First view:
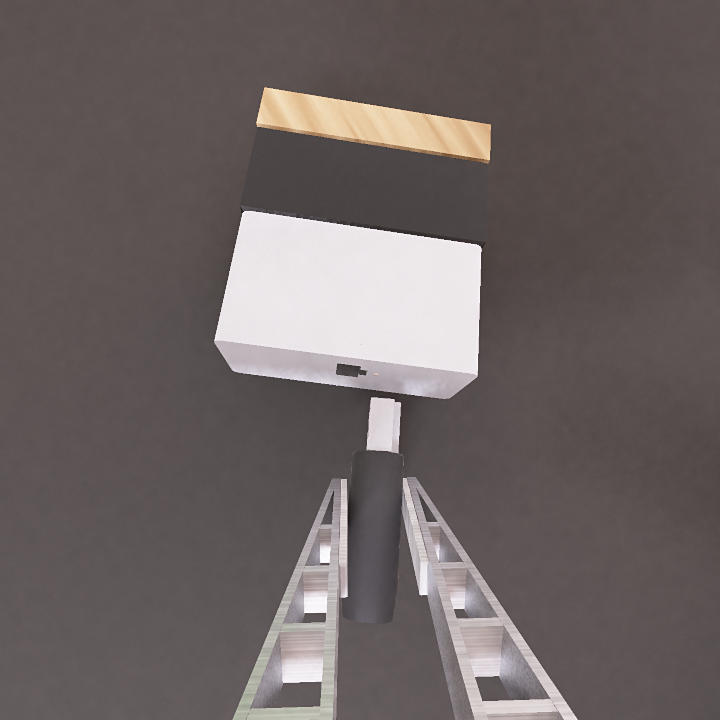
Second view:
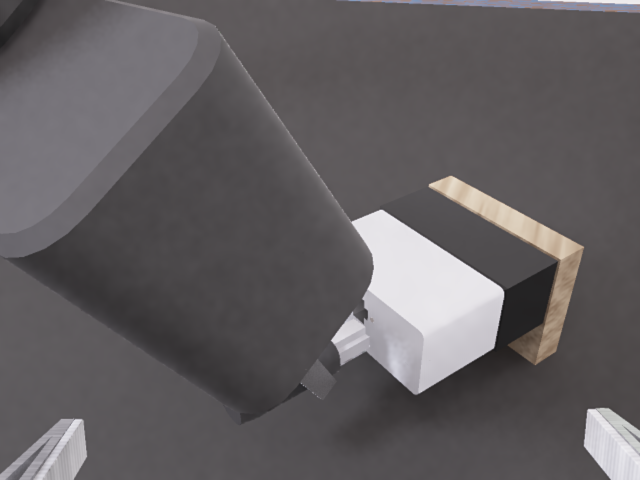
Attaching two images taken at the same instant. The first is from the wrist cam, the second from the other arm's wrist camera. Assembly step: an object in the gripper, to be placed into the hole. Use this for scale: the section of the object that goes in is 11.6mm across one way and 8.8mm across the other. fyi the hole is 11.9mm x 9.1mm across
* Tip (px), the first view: (381, 402)
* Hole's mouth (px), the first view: (347, 370)
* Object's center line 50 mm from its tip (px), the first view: (369, 588)
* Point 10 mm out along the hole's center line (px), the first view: (343, 403)
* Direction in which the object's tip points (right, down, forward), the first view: [0.08, -0.95, 0.30]
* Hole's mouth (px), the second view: (358, 308)
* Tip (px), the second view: (360, 334)
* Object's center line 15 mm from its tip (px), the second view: (328, 352)
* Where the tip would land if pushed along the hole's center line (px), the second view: (376, 326)
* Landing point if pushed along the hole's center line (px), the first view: (384, 376)
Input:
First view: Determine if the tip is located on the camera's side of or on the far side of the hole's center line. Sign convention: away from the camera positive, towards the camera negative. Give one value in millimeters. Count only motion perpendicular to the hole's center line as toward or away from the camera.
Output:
2.3
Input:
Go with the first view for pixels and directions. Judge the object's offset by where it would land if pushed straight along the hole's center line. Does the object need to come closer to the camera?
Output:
Yes.
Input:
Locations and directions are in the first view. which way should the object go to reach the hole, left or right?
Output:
left
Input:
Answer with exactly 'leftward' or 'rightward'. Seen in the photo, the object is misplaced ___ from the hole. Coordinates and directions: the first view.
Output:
rightward
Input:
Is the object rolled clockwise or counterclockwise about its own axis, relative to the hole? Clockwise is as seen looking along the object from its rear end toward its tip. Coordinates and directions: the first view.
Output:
Counterclockwise
